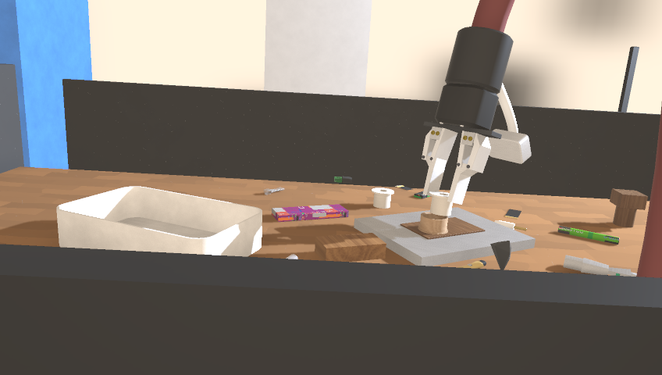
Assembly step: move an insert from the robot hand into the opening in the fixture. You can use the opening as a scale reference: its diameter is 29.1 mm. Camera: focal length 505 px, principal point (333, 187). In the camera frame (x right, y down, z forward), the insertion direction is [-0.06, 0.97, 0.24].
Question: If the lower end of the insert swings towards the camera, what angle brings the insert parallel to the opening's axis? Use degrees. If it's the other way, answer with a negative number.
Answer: -4
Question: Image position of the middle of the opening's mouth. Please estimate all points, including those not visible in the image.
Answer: (434, 215)
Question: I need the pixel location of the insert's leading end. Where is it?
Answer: (440, 213)
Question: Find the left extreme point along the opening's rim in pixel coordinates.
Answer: (423, 214)
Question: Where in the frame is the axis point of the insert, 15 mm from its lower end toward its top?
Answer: (442, 202)
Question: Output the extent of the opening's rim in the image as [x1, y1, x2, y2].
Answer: [423, 212, 445, 219]
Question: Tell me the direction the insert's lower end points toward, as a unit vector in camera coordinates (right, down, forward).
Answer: [-0.11, 0.98, 0.18]
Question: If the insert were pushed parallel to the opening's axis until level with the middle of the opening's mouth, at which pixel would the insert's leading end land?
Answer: (440, 215)
